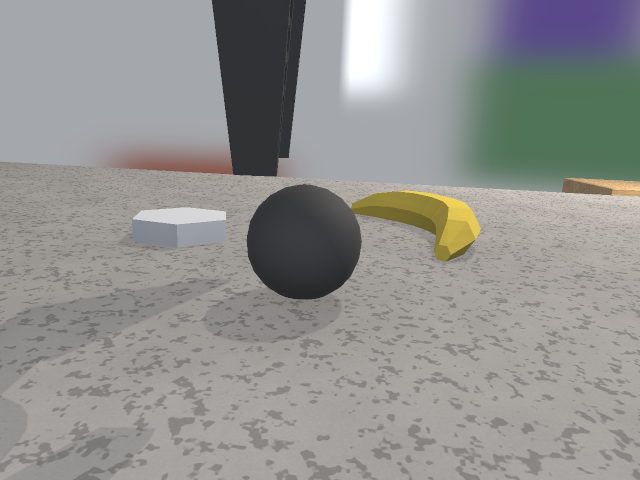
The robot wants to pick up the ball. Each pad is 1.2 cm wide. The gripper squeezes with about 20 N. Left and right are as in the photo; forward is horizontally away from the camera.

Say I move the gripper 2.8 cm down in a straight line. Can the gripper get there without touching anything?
Yes
